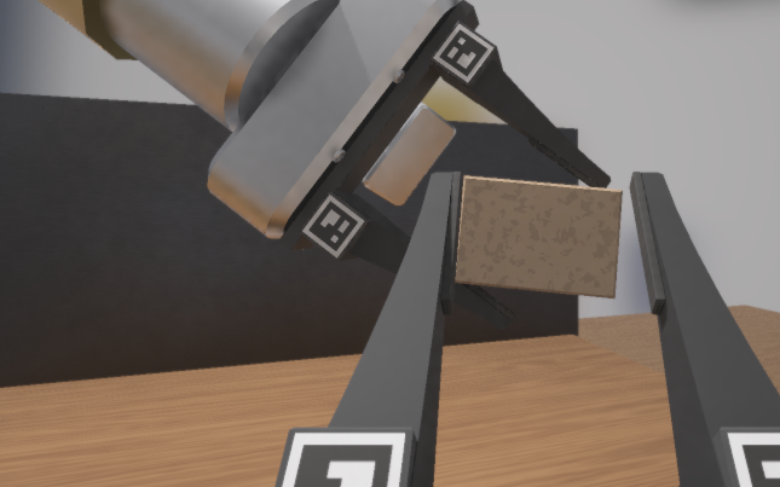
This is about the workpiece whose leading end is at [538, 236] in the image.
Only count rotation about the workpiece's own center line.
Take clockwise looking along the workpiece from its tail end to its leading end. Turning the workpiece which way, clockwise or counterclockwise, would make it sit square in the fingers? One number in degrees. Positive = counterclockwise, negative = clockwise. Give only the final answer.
30.7
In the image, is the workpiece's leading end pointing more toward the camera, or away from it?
Toward
